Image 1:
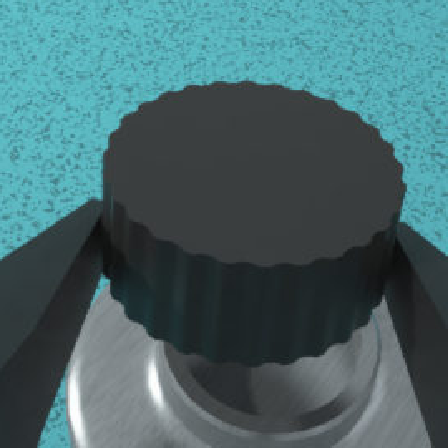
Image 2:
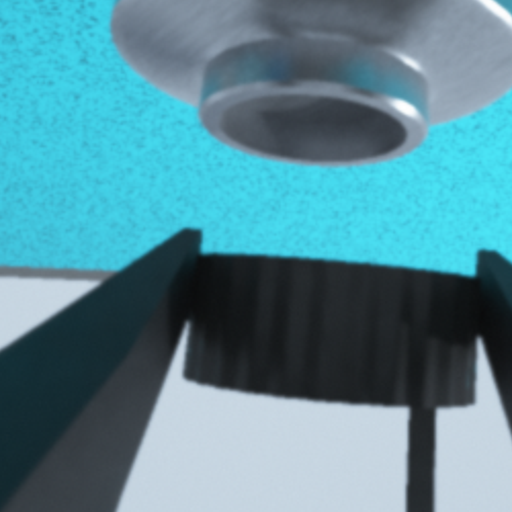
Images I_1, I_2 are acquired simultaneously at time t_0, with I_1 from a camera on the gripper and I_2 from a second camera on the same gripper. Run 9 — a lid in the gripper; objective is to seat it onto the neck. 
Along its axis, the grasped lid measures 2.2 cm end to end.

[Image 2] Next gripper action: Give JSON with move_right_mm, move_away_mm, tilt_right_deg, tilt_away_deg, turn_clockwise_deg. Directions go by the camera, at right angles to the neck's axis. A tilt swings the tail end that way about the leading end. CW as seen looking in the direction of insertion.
{"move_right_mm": -7.0, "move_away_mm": 2.3, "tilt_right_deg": 1, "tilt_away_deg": -10, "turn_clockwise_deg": 0}
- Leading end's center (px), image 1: (244, 254)
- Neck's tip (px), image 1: (270, 331)
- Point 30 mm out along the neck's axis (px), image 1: (283, 239)
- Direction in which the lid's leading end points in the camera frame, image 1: [-0.09, 0.86, 0.49]
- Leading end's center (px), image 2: (338, 267)
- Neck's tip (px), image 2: (312, 131)
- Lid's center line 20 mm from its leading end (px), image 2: (329, 377)
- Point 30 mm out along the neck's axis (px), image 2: (300, 278)
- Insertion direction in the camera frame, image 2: [0.06, -0.91, 0.40]
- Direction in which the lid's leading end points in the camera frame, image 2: [0.09, -0.97, 0.24]
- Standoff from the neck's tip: 27.8 mm
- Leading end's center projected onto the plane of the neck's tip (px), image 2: (347, 129)
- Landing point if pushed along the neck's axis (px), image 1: (236, 338)
